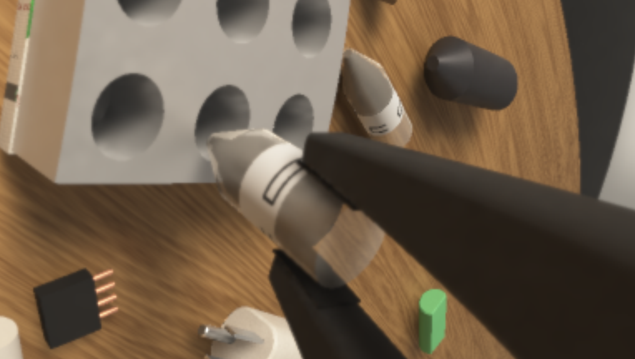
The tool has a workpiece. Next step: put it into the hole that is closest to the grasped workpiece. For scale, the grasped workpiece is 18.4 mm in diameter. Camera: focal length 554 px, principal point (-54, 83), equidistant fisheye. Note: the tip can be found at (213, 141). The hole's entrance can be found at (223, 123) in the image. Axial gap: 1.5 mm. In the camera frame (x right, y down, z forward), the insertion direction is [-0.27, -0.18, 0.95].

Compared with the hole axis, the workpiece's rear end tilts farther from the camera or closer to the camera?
Closer

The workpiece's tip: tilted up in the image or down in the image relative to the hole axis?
Up

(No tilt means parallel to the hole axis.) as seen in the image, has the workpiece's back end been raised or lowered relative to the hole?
it's been lowered.

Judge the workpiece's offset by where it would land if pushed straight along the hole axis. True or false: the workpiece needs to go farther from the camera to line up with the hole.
True

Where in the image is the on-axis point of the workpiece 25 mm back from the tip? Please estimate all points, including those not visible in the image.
(270, 182)

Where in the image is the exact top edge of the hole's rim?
(236, 86)

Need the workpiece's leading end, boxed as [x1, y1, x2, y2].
[206, 133, 221, 150]

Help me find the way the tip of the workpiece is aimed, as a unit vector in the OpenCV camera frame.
[-0.09, -0.26, 0.96]

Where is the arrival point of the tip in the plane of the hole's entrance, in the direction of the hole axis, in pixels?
(210, 140)

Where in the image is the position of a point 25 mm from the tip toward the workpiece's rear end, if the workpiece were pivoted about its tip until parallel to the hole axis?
(287, 171)
